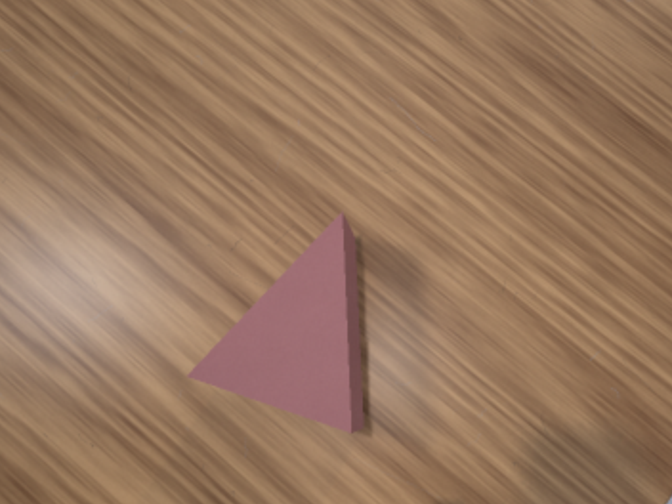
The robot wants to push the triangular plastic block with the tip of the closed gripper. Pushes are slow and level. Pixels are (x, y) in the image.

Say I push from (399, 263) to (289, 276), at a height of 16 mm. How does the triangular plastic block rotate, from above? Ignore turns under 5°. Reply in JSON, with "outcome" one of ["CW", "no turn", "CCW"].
{"outcome": "CCW"}
